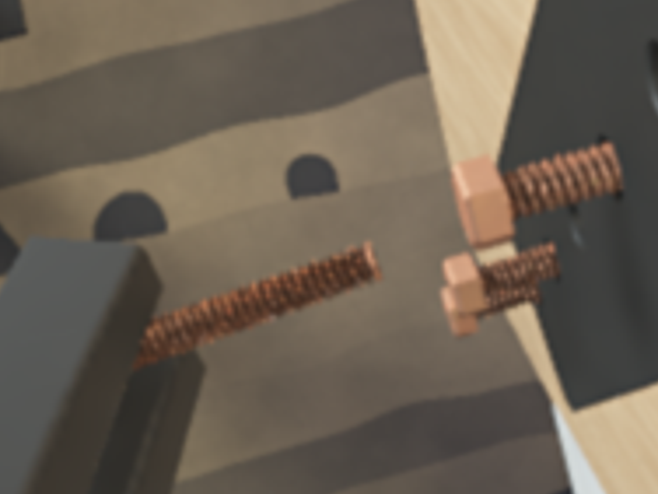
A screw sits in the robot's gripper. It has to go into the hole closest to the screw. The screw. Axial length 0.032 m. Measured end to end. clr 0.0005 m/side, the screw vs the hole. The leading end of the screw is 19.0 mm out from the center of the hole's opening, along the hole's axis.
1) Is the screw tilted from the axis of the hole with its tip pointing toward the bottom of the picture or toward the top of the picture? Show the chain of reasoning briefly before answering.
Tip at (375, 261)
20 mm back along its center line: (174, 332)
If it were straight, that would be at (166, 320)
The difference has a component of 14.4 px toward the bottom of the picture
At about 11.23 px/mm, that's 14.4 / 11.23 = 1.3 mm
Its back end leans asin(1.3 / 20) = 4° that way, so its tip points toward the top of the picture
Final answer: up
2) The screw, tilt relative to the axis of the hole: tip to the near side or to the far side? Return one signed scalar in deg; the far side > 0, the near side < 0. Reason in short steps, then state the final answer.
Tip at (375, 261)
20 mm back along its center line: (174, 332)
If it were straight, that would be at (166, 320)
The difference has a component of 3.0 px to the far side
At about 2.16 px/mm, that's 3.0 / 2.16 = 1.4 mm
Its back end leans asin(1.4 / 20) = 4° that way, so its tip points to the near side
Final answer: -4
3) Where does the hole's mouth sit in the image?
(575, 222)
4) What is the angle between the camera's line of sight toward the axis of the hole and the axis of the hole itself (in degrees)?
78
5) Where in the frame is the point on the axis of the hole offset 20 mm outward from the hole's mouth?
(370, 282)
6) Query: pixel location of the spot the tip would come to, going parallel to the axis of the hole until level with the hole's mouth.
(574, 204)
